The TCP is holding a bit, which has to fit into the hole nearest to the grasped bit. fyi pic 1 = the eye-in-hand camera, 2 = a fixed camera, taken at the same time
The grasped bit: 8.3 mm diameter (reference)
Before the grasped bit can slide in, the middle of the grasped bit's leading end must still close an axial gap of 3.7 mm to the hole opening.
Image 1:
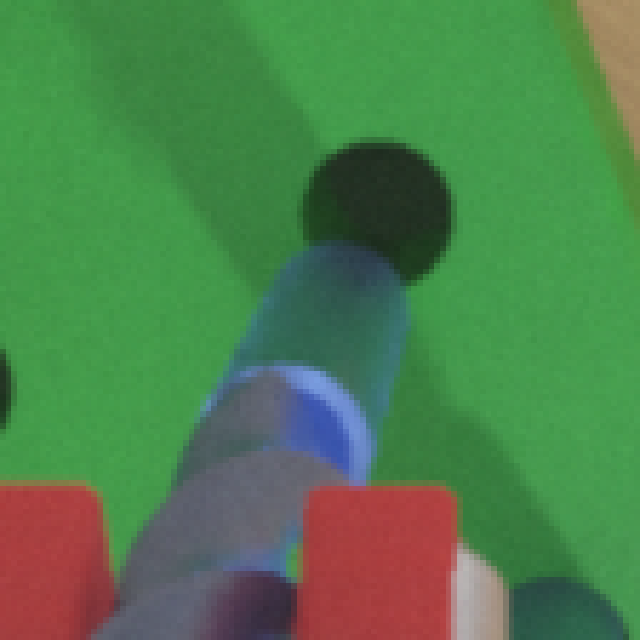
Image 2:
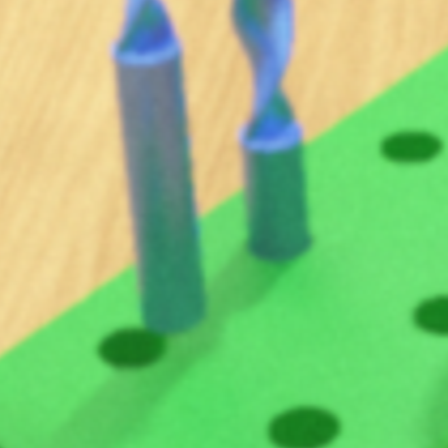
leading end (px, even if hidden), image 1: x=337, y=312
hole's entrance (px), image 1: x=377, y=215
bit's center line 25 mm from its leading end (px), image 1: x=304, y=394
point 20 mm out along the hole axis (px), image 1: x=355, y=268
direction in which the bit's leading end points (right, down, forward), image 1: [0.00, -0.08, 1.00]
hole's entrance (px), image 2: x=132, y=347
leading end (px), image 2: x=174, y=318
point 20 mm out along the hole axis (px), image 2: x=117, y=214
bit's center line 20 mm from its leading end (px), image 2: x=160, y=184
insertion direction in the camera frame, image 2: [0.01, 0.84, 0.54]
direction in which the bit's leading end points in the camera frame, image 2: [0.01, 0.85, 0.53]
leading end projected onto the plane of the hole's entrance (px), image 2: x=177, y=342
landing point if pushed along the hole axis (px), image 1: x=342, y=301
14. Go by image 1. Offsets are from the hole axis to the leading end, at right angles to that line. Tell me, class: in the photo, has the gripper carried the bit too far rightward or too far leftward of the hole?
It has carried it too far leftward.
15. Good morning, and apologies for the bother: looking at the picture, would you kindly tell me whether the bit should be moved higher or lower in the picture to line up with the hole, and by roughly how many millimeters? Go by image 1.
Higher, by 5 mm
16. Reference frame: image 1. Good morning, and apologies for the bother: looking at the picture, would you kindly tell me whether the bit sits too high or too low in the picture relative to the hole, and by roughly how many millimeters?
Too low, by 5 mm
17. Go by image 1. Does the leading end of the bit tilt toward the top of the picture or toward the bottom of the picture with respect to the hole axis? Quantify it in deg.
0.1° up
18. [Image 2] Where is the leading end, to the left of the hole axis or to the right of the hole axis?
right
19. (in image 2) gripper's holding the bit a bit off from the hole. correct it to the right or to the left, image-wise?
to the left
